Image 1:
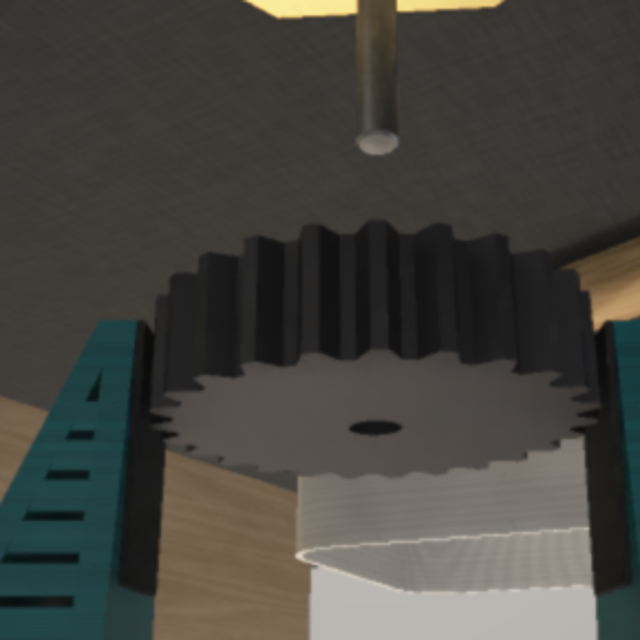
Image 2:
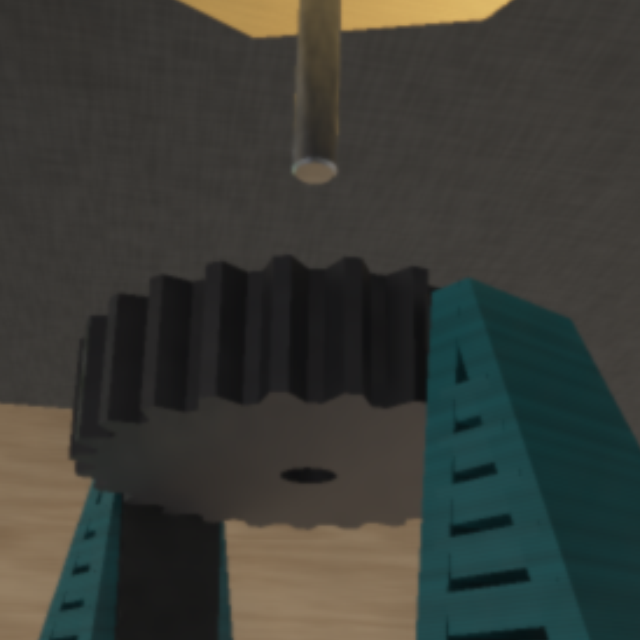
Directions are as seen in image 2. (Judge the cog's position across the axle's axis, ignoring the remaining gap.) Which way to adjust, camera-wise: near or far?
Near.
